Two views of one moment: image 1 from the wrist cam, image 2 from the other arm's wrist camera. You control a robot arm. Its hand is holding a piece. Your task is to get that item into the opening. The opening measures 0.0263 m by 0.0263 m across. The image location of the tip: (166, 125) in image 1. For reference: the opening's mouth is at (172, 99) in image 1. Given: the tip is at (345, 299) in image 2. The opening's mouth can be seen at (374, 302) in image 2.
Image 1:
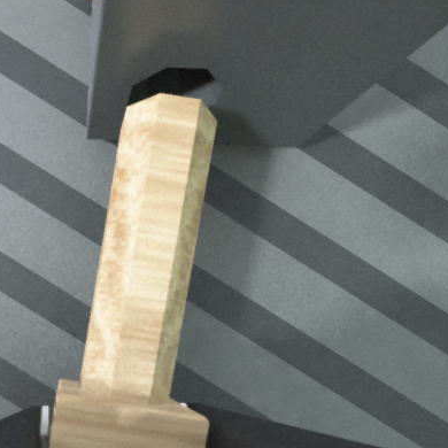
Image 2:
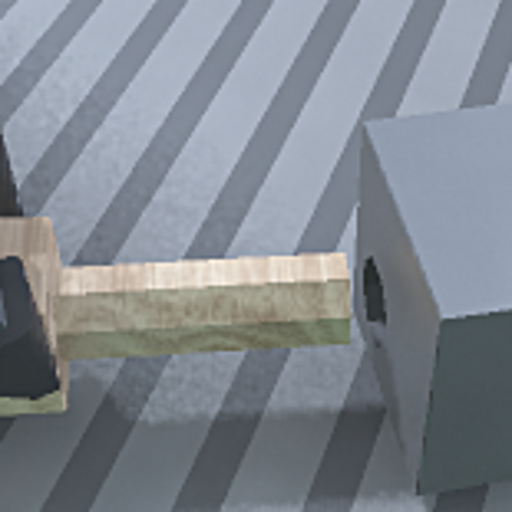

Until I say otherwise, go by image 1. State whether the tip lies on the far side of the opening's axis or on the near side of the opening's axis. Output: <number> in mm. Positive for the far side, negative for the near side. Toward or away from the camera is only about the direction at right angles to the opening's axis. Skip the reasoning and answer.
-1.9

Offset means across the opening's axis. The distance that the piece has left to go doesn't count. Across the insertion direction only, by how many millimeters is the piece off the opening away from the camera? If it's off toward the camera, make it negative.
-1.9 mm

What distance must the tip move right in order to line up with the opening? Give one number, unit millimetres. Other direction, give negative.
1.2

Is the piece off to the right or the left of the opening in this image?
The left

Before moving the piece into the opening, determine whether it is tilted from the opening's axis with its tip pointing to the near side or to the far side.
Far side

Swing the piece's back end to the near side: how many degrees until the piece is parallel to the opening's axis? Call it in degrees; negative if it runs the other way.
-2.2

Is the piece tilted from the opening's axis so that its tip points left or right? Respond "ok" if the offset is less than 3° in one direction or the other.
Right
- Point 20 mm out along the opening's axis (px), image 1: (168, 166)
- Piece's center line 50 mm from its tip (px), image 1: (138, 290)
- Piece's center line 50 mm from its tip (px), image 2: (173, 308)
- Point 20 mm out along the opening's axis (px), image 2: (307, 312)
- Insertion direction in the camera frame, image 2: [0.98, -0.16, 0.11]
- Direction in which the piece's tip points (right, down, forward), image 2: [1.00, -0.06, 0.05]
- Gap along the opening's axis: 8.5 mm
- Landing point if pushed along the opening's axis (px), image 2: (373, 295)
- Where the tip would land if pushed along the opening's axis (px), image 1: (168, 96)
